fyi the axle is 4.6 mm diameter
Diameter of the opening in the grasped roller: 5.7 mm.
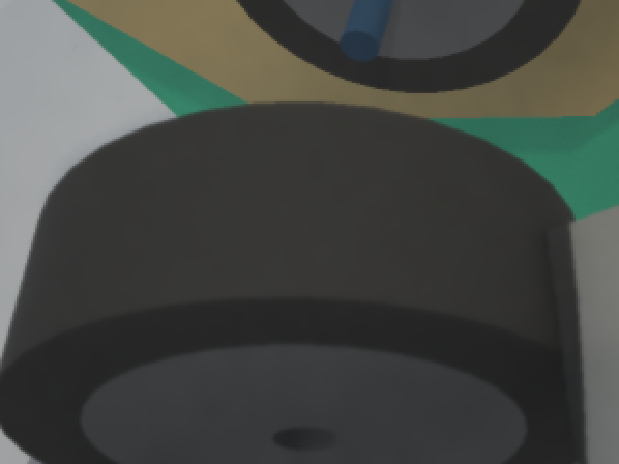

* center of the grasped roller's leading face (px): (313, 269)
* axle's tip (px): (359, 46)
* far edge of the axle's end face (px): (355, 59)
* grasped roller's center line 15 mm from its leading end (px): (307, 424)
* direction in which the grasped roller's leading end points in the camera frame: [0.00, -0.81, 0.58]
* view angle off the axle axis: 44 degrees
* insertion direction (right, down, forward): [0.21, -0.76, 0.61]
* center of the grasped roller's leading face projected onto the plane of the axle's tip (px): (377, 62)
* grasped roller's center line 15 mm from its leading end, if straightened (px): (268, 416)
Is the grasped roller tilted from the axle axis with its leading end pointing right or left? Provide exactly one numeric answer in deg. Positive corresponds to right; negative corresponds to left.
-13
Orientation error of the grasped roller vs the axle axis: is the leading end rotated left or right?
left
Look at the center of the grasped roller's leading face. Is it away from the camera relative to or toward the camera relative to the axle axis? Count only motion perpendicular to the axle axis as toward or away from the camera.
away
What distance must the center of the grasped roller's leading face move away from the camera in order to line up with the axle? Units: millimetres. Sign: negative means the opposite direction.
-1.6
